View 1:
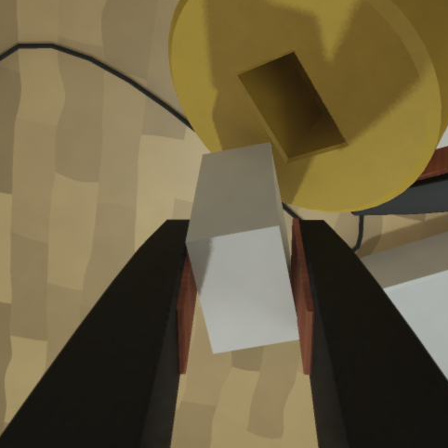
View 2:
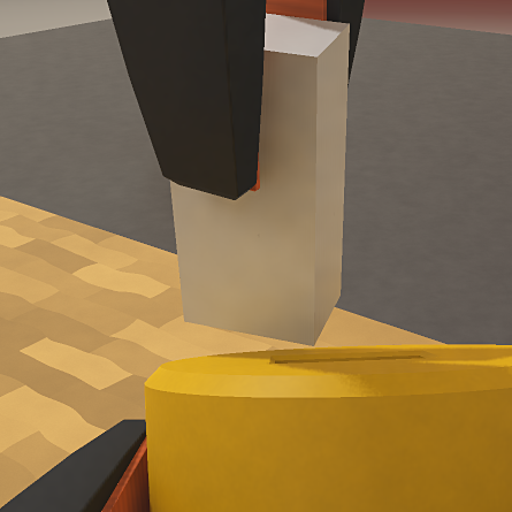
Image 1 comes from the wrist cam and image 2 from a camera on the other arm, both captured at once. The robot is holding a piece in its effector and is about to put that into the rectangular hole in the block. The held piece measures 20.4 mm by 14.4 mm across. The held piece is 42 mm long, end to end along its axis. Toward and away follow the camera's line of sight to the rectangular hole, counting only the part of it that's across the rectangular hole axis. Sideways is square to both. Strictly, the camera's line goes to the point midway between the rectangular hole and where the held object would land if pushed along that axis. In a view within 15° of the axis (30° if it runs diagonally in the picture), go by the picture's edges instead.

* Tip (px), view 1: (245, 192)
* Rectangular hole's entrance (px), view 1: (289, 110)
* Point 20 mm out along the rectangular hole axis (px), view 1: (241, 165)
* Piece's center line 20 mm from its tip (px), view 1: (245, 232)
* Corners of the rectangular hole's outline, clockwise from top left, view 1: (235, 76), (292, 53), (344, 143), (286, 160)
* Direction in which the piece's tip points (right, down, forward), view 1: [-0.01, -0.34, 0.94]
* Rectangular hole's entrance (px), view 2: (351, 356)
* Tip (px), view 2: (264, 307)
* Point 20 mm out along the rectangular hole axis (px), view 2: (347, 210)
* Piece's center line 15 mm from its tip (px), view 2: (262, 221)
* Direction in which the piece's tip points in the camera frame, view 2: [-0.05, 0.80, 0.60]
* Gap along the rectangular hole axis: 7.0 mm
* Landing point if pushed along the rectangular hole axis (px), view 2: (266, 352)
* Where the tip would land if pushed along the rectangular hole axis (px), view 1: (260, 174)
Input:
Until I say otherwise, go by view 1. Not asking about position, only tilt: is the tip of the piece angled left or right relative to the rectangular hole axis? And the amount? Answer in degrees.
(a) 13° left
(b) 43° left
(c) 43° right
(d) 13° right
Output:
a
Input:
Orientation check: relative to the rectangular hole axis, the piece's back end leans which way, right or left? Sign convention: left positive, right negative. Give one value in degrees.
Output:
-13
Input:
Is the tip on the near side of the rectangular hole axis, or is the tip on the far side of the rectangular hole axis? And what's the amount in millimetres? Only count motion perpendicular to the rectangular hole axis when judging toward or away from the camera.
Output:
Far side, 19.9 mm
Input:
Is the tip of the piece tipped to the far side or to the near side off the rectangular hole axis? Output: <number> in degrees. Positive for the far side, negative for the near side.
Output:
32
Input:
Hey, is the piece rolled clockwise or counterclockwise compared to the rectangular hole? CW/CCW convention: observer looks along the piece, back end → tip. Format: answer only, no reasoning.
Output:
Clockwise
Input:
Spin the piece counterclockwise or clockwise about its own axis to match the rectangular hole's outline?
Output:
Counterclockwise
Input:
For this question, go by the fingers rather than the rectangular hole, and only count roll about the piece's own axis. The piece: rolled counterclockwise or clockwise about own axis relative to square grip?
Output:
Counterclockwise
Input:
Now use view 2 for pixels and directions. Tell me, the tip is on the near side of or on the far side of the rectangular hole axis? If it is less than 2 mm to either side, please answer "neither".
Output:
Far side
